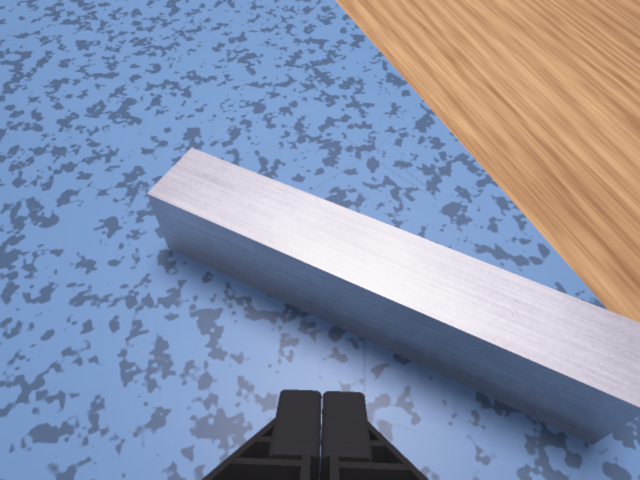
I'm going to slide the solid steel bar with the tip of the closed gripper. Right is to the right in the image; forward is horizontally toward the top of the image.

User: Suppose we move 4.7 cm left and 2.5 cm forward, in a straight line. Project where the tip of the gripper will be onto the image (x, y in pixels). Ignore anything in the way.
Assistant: (148, 327)

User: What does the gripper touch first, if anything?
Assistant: Nothing

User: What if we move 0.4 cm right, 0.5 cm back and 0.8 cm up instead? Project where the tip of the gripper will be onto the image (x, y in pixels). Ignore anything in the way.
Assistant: (338, 433)

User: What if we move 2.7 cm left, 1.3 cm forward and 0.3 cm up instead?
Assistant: (215, 368)
